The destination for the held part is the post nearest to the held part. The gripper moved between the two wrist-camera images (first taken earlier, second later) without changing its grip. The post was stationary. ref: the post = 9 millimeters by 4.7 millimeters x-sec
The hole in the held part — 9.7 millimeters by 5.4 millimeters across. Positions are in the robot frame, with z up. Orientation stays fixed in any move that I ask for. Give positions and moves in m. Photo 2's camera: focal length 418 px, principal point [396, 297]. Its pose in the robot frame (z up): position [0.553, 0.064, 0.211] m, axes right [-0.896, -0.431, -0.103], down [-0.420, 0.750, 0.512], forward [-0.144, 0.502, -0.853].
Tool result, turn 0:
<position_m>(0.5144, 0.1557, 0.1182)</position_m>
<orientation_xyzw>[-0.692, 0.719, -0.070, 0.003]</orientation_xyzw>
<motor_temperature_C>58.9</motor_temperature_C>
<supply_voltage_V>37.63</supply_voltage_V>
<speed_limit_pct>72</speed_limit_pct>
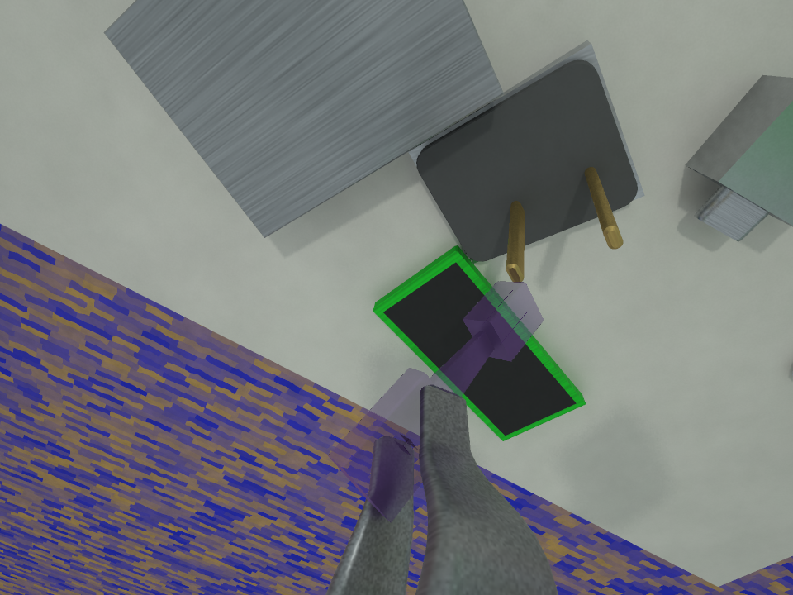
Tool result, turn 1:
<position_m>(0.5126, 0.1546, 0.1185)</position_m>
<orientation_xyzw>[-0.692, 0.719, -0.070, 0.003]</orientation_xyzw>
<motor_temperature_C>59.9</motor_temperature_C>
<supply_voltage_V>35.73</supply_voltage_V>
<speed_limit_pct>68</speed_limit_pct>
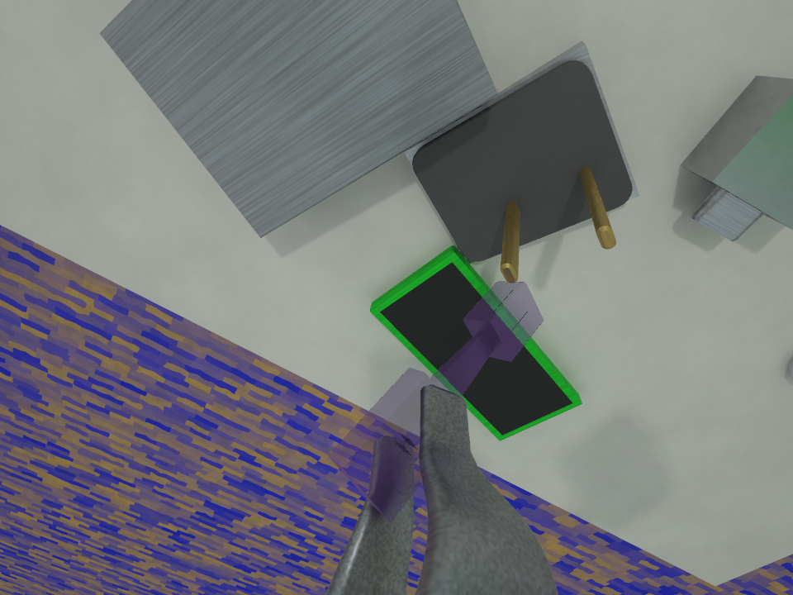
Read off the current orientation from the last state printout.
[-0.692, 0.719, -0.070, 0.003]
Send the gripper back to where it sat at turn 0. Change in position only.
(0.0018, 0.0011, -0.0003)
